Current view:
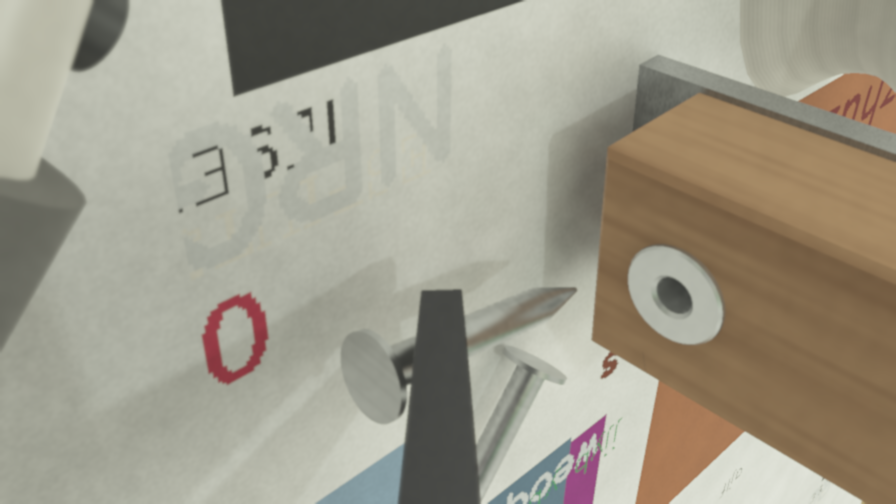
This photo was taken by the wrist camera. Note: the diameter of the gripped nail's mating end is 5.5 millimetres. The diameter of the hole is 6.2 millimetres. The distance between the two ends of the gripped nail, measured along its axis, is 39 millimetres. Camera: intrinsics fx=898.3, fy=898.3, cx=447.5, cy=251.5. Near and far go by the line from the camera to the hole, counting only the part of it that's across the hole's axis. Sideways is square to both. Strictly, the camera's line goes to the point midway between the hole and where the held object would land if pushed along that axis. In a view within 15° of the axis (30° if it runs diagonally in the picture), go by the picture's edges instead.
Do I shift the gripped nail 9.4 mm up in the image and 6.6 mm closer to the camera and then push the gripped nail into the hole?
Not yet. That move goes the wrong way. Tilt the gripped nail's rear end 8° down in the image and 8° farther from the camera, pivoting on its tip. Move the gripped nail 9.4 mm down in the image and 6.6 mm closer to the camera. Then push it straight in.
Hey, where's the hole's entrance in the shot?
(671, 297)
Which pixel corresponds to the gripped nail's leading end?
(575, 289)
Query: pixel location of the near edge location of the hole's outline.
(683, 289)
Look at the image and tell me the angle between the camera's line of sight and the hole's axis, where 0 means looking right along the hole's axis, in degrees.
47
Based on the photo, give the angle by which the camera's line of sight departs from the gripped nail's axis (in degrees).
45
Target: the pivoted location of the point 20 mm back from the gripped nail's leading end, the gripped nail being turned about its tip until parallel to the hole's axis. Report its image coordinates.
(482, 355)
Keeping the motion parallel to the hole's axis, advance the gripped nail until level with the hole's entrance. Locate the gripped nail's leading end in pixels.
(608, 265)
